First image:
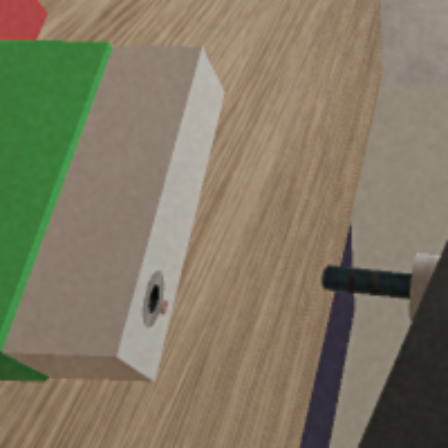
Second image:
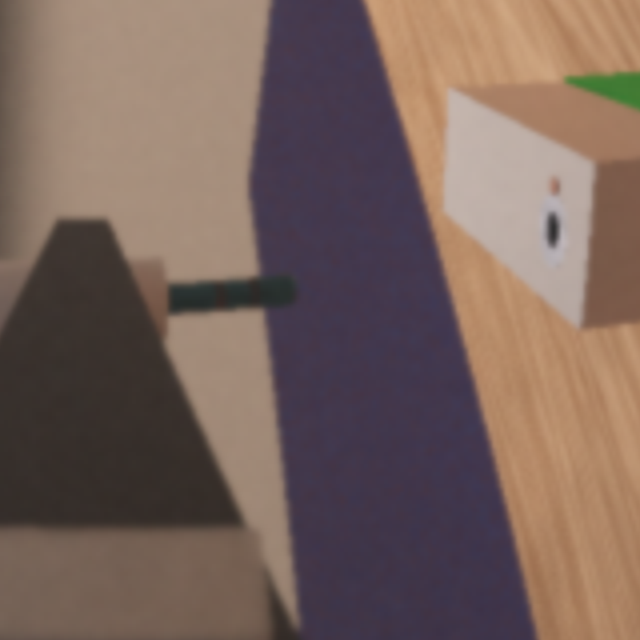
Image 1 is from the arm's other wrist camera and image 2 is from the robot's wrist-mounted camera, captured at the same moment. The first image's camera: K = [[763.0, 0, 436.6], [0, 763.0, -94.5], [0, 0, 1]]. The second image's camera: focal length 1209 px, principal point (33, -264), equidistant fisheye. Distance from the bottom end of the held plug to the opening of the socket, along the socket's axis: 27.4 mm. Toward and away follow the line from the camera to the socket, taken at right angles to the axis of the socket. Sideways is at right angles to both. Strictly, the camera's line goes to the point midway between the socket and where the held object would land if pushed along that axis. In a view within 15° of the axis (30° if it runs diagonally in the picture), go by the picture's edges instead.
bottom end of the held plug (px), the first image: (323, 276)
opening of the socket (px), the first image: (153, 298)
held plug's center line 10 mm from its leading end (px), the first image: (387, 284)
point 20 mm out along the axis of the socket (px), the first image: (279, 302)
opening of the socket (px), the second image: (552, 230)
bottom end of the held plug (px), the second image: (295, 289)
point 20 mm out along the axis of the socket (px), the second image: (372, 243)
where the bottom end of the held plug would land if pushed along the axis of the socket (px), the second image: (541, 272)
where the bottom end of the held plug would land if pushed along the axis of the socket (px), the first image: (146, 271)

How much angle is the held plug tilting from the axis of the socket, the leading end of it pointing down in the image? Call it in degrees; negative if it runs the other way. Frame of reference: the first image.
-4

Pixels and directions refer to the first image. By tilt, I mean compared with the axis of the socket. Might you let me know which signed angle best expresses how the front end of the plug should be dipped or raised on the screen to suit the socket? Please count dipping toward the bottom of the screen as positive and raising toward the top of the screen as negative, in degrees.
+4°

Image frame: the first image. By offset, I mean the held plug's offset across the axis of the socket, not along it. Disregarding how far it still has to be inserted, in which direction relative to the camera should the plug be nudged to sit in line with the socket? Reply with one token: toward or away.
away

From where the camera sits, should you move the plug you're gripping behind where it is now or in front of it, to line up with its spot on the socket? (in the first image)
Behind

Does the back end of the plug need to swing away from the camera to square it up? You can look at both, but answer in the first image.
Yes

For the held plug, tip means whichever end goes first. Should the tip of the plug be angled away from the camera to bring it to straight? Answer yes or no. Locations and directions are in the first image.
no

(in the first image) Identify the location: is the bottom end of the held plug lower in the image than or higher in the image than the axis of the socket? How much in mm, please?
higher, 3.7 mm

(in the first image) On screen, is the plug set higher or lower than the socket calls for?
higher

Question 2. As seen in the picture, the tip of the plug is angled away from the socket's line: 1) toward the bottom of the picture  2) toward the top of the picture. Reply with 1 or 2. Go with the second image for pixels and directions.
2
